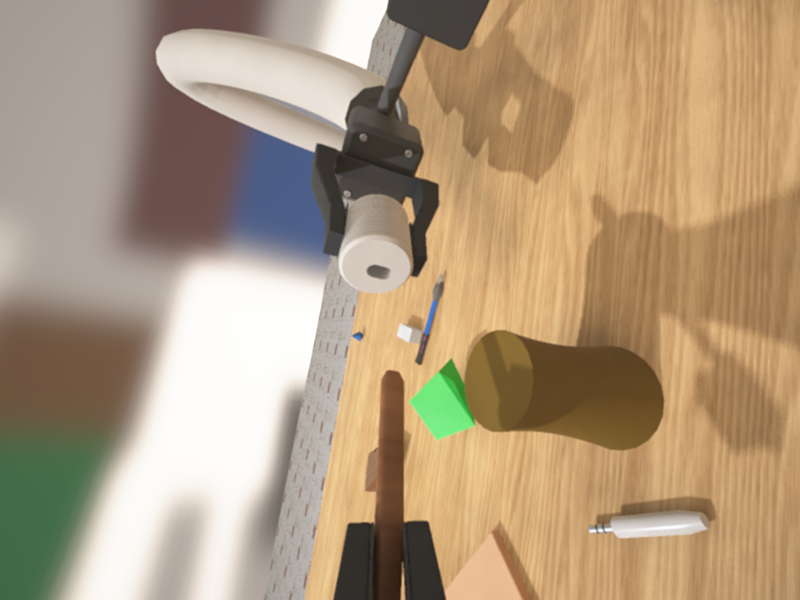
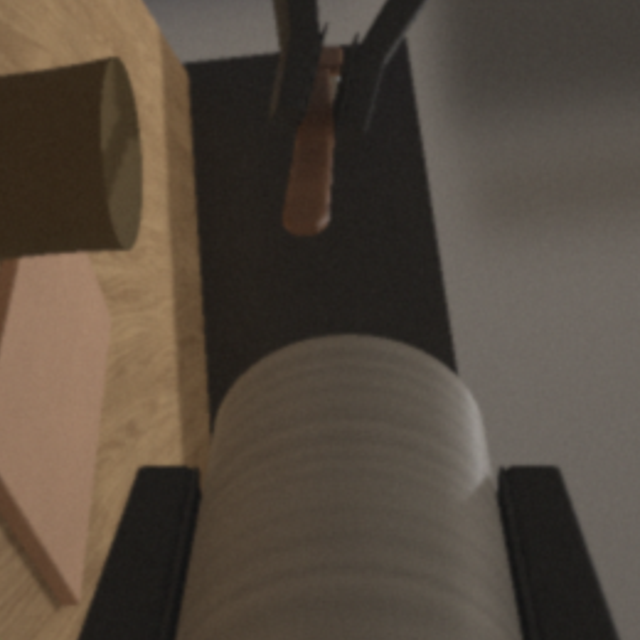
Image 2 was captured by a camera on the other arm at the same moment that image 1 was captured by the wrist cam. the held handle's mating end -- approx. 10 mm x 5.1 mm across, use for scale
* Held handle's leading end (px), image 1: [392, 372]
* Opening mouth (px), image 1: [379, 272]
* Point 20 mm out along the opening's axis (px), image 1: [379, 298]
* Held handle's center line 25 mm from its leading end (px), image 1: [391, 432]
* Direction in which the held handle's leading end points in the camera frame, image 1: [0.02, -0.78, 0.63]
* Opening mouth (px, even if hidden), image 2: [333, 446]
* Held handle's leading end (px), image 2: [304, 228]
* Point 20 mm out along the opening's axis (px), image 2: [335, 347]
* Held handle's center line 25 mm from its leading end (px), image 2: [310, 178]
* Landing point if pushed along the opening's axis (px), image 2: [284, 465]
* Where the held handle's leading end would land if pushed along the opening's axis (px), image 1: [389, 280]
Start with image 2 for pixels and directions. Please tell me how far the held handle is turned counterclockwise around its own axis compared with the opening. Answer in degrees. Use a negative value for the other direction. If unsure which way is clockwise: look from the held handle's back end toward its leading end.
-1
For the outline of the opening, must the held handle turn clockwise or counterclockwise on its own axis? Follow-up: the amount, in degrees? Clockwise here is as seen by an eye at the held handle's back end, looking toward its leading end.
1° counterclockwise
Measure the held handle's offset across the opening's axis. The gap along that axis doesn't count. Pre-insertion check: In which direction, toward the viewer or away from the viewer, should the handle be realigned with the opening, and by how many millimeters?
Toward the viewer, 3.9 mm
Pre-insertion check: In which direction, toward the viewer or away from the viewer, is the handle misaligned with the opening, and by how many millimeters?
Away from the viewer, 3.9 mm
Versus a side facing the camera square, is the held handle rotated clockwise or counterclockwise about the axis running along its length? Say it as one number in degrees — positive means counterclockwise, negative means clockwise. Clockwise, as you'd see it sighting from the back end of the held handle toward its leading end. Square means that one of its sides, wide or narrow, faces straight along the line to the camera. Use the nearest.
-8
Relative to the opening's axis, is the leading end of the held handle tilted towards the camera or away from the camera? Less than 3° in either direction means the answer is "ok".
Towards
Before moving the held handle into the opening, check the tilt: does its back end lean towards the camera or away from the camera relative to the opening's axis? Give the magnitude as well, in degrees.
7° away
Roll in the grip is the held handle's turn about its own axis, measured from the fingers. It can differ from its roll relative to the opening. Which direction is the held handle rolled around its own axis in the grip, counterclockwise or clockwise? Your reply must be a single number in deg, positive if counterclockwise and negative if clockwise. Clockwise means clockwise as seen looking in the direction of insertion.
-20
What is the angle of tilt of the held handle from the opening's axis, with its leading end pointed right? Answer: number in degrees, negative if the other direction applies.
-1
